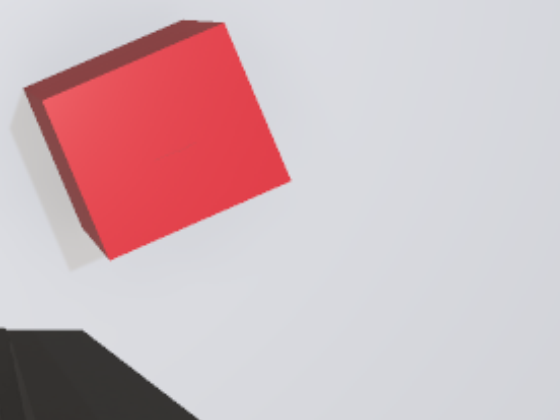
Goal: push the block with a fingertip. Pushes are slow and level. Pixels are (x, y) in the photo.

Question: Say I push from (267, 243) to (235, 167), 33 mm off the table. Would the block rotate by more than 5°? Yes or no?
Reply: Yes
